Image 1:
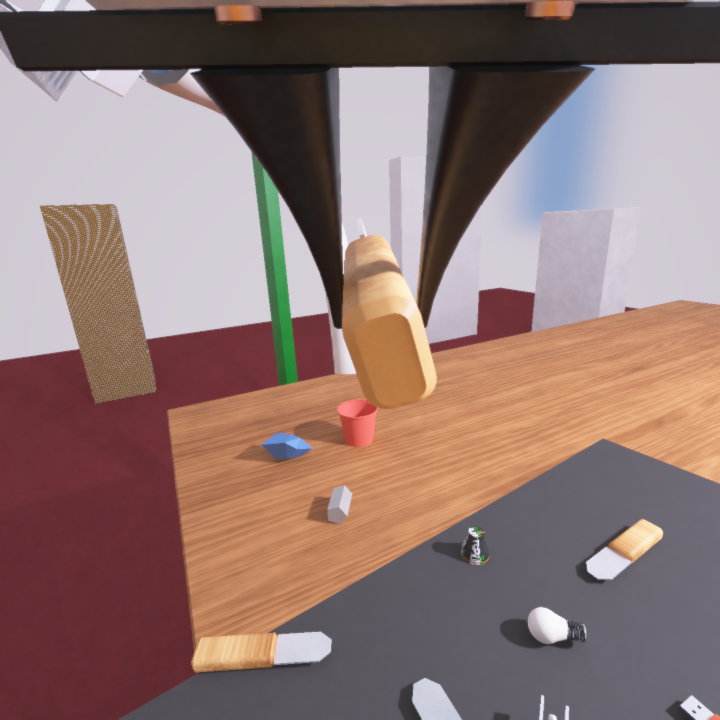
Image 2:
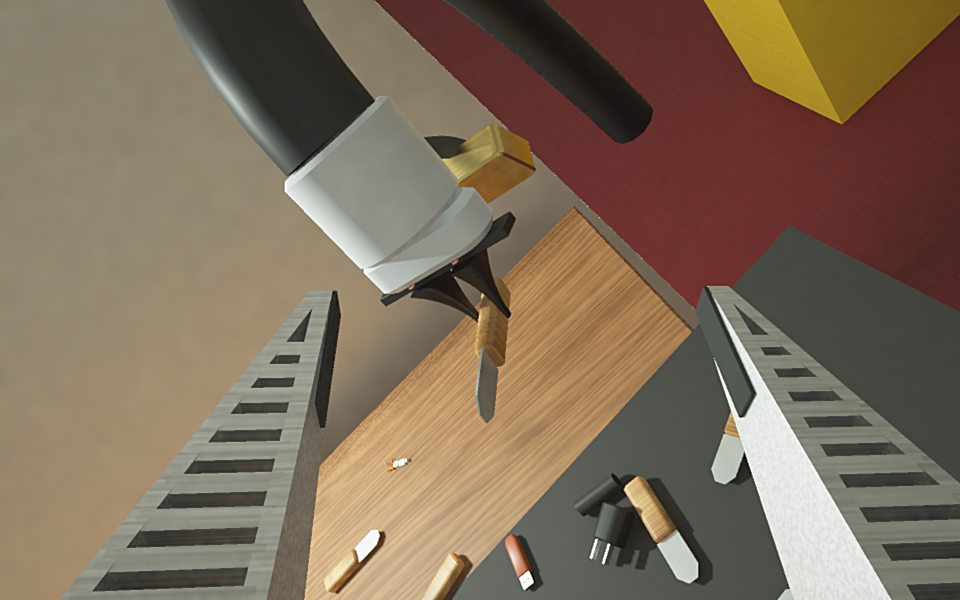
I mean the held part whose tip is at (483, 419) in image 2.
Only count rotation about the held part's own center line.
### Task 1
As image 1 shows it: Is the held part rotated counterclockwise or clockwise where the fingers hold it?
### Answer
Counterclockwise
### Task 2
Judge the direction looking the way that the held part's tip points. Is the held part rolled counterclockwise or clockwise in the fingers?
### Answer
Counterclockwise
